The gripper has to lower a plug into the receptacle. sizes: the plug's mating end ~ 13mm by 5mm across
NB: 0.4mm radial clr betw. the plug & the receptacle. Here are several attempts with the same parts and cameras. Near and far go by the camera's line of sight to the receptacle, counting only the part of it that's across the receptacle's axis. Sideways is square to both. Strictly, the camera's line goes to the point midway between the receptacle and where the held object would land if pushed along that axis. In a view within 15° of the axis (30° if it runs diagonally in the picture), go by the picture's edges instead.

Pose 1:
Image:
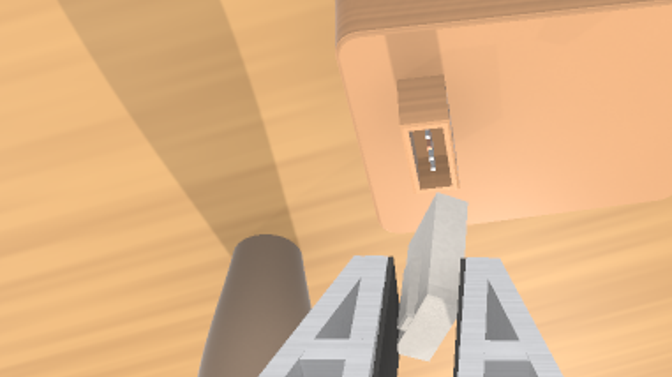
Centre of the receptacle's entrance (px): (431, 159)
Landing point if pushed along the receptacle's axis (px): (429, 140)
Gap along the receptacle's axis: 19 mm

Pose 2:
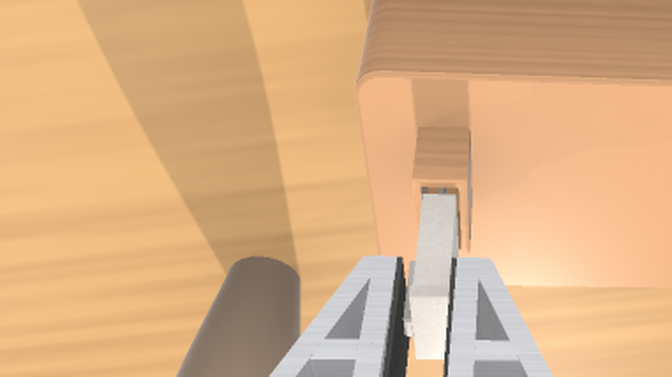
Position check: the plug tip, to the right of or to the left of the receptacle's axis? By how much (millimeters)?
0 mm
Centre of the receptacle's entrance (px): (441, 219)
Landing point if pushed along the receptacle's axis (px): (441, 219)
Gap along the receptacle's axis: 1 mm

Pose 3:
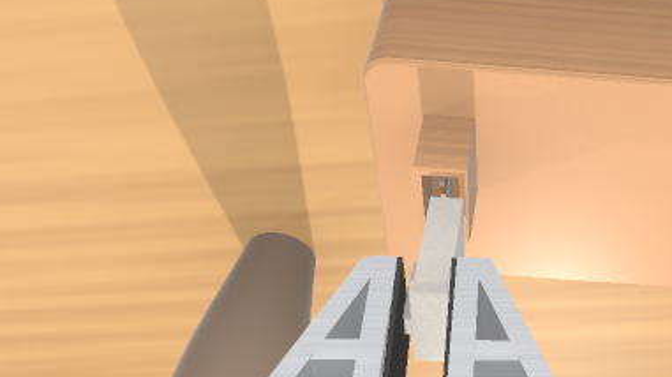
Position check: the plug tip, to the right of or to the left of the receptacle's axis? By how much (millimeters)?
2 mm right
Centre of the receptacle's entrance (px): (442, 207)
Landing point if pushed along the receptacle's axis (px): (450, 214)
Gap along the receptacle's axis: 3 mm

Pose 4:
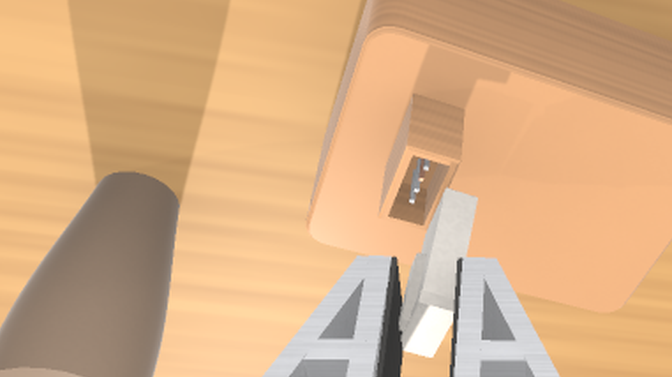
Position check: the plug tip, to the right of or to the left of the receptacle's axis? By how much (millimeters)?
5 mm right
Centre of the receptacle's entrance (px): (418, 191)
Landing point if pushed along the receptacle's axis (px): (451, 209)
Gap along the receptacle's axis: 1 mm

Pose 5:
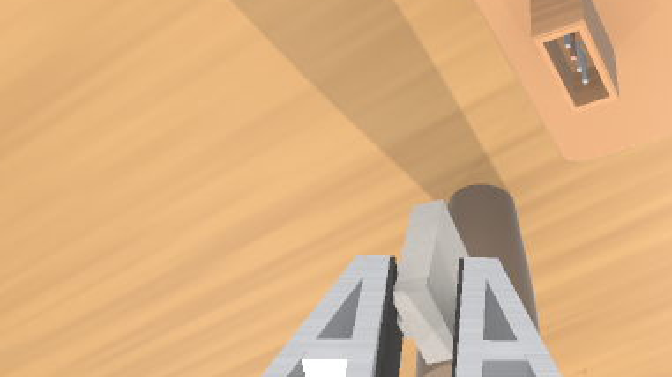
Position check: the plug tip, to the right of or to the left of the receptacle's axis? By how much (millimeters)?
21 mm left
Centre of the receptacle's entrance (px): (577, 70)
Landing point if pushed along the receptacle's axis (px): (445, 165)
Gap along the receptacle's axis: 15 mm

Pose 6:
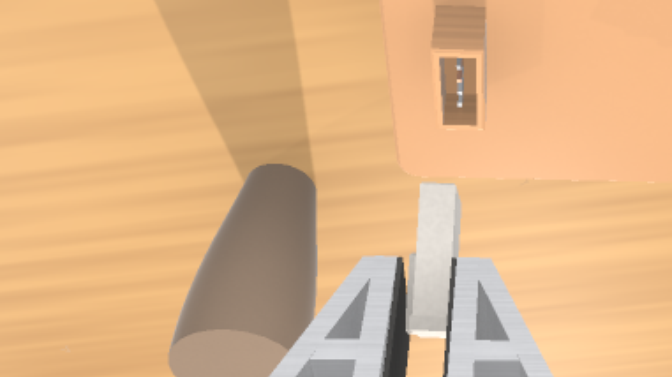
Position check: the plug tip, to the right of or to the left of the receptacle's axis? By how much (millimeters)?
1 mm left
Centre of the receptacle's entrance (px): (458, 92)
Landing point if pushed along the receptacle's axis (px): (450, 97)
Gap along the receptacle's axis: 22 mm

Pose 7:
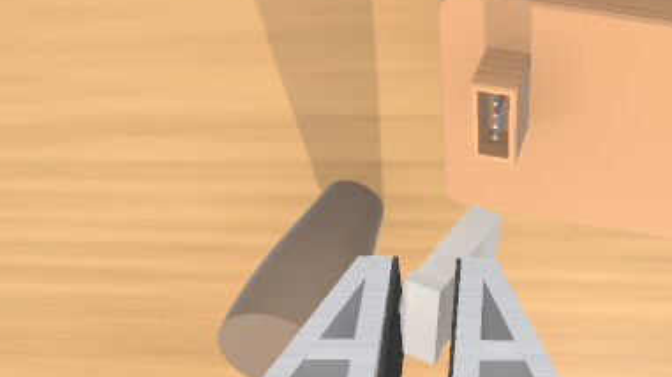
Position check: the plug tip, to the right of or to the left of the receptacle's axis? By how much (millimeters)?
5 mm right
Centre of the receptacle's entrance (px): (493, 125)
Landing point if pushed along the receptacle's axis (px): (522, 134)
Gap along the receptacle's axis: 29 mm

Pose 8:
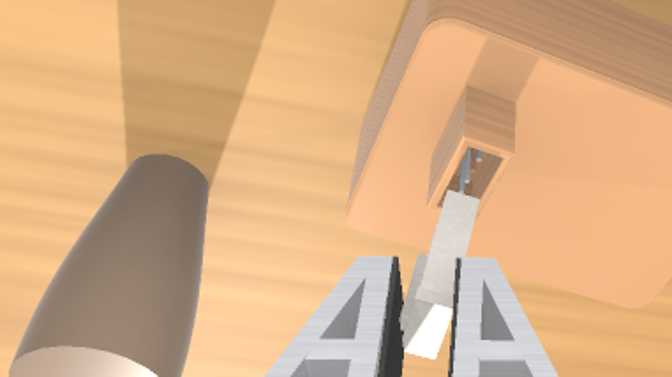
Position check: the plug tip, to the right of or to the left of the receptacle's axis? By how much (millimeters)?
2 mm left
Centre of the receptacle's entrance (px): (469, 182)
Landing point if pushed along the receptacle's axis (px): (456, 203)
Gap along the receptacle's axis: 3 mm
